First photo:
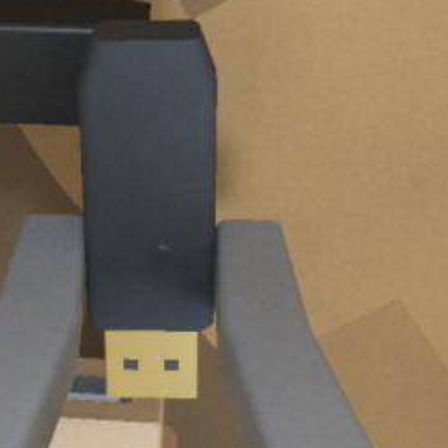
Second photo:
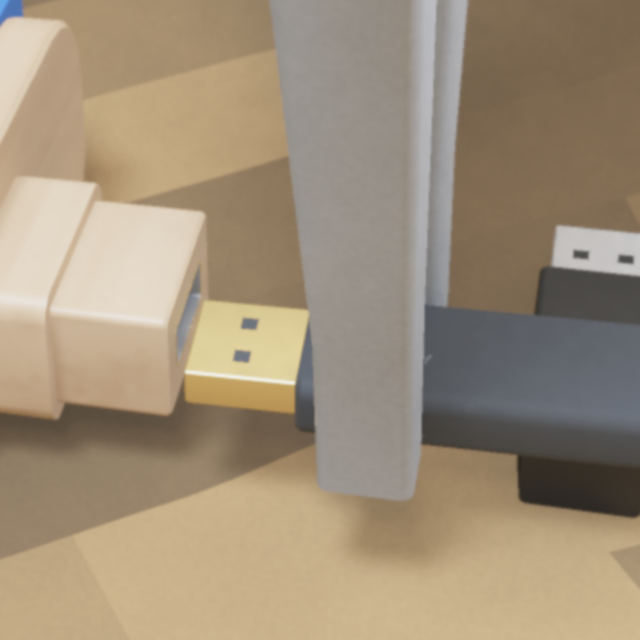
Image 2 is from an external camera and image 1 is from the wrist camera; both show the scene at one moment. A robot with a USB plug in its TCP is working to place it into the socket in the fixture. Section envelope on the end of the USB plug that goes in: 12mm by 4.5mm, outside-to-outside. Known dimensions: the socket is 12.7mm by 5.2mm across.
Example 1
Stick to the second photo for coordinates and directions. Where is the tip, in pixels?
(194, 350)

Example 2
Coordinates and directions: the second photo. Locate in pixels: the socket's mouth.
(188, 312)

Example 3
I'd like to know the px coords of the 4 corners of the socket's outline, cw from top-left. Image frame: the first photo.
(41, 373), (132, 378), (130, 403), (36, 397)

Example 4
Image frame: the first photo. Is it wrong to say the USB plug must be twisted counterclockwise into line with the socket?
Yes

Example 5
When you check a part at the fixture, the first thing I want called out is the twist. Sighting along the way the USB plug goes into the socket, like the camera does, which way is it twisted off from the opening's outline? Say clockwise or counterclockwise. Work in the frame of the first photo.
counterclockwise

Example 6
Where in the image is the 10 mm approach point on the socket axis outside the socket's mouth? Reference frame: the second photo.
(276, 322)

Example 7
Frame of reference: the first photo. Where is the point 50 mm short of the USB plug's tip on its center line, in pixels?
(147, 50)

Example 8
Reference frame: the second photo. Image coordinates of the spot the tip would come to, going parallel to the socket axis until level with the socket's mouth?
(170, 347)

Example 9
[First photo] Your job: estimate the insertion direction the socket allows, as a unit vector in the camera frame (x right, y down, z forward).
[0.03, 0.86, 0.52]

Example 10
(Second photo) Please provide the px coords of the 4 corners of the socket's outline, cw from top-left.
(199, 260), (200, 296), (177, 366), (176, 329)

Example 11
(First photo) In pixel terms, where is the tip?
(151, 388)

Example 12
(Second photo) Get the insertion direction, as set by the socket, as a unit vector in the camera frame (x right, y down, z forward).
[-0.96, -0.10, 0.26]

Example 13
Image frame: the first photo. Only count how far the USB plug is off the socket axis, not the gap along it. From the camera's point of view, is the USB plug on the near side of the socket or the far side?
The near side.

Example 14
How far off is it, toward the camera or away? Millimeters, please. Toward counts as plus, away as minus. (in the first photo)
+3 mm

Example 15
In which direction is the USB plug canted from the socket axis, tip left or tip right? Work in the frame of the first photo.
Right

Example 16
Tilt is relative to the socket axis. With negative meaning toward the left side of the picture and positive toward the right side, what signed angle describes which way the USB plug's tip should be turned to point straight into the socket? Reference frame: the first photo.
-1.8°

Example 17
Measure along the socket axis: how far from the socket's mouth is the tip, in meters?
0.003 m

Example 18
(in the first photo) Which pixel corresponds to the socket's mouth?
(85, 387)

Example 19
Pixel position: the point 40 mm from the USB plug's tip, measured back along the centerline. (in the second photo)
(574, 388)

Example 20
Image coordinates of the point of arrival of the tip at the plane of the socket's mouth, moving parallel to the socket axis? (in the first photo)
(151, 403)

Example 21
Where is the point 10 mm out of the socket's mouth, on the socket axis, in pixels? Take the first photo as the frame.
(84, 329)
